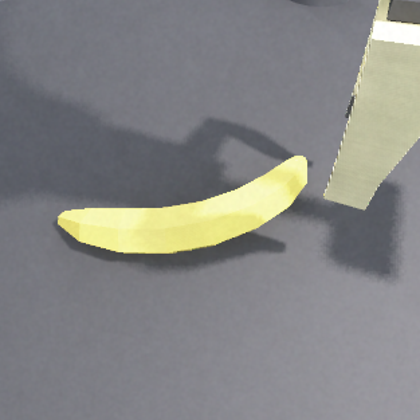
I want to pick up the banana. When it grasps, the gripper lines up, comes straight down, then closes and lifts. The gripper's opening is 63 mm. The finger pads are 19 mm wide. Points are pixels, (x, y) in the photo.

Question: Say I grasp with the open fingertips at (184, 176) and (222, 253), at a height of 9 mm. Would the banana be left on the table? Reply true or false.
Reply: false
